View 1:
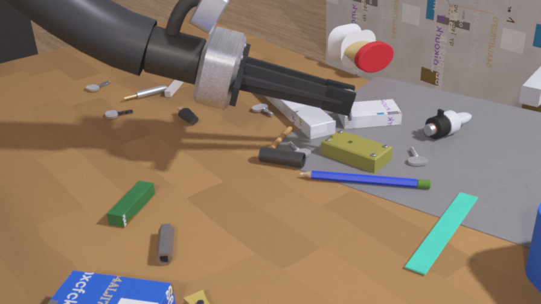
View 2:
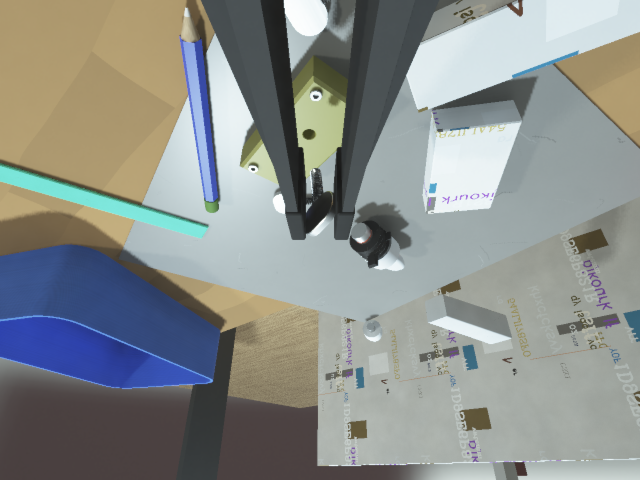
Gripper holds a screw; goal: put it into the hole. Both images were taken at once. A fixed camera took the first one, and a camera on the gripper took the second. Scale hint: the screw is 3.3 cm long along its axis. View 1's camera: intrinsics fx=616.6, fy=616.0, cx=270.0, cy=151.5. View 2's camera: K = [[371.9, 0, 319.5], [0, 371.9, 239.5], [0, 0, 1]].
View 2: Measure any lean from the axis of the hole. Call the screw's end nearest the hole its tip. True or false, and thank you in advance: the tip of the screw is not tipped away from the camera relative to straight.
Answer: False
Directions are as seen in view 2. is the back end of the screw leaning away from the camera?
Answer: no
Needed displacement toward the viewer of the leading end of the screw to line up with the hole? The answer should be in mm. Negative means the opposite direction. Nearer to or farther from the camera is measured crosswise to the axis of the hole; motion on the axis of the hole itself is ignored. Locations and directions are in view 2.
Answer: 0.4
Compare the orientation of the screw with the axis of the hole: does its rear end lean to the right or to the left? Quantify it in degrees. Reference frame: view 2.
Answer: 4 deg right
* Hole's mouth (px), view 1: [349, 141]
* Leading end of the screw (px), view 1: [350, 120]
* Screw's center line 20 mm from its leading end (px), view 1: [347, 102]
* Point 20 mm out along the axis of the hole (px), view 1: [350, 124]
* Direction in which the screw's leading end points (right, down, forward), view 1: [0.18, 0.90, 0.40]
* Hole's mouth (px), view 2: [309, 134]
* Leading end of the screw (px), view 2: [315, 172]
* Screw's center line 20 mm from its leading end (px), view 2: [318, 203]
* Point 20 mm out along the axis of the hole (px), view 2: [308, 165]
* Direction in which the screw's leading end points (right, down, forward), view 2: [-0.07, -0.75, 0.66]
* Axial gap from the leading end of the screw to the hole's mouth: 23.5 mm
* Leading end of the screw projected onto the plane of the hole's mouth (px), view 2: [316, 135]
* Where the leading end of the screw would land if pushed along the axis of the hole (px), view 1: [349, 140]
